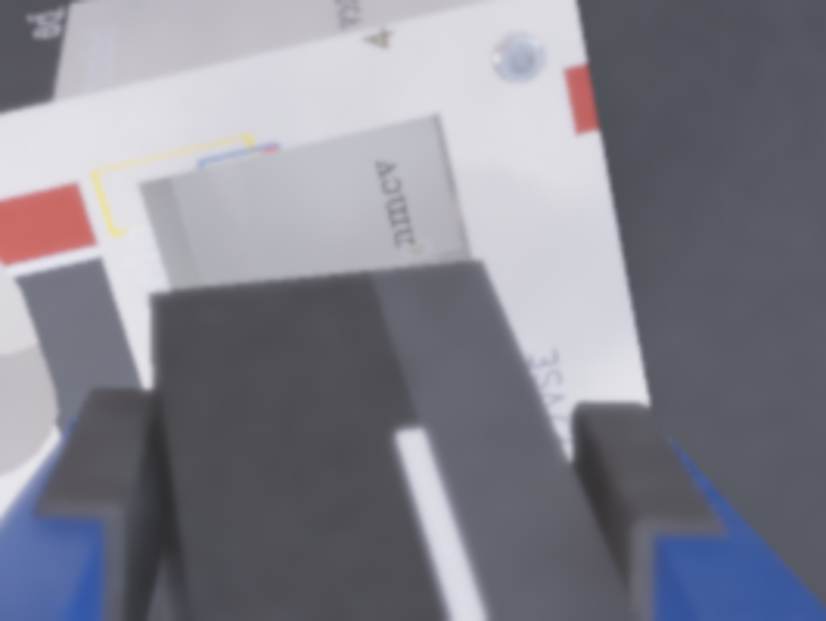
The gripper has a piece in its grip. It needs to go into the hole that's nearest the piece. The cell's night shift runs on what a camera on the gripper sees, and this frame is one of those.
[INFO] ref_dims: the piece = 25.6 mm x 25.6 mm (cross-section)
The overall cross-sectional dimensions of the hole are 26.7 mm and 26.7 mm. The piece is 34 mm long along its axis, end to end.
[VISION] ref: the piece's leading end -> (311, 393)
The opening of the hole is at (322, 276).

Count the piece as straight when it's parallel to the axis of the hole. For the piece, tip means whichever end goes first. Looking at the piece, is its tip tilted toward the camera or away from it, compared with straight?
toward
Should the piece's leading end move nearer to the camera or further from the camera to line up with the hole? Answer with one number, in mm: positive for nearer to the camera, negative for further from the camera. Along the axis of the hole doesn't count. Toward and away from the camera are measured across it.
0.4
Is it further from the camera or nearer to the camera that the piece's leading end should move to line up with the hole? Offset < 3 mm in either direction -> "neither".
neither
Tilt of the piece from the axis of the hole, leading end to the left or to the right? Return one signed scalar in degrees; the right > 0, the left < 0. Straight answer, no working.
-6
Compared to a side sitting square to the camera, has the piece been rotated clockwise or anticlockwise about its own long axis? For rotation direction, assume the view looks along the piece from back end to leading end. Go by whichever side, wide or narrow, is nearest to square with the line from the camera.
Clockwise
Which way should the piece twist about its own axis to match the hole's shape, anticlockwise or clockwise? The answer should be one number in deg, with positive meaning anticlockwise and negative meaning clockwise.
13
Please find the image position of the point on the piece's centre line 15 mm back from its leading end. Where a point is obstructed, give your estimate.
(350, 549)
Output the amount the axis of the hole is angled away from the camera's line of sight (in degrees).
35
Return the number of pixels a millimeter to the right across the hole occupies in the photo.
11.3
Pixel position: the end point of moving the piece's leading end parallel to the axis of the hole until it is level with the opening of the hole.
(298, 282)
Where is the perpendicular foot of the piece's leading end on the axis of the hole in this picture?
(337, 386)
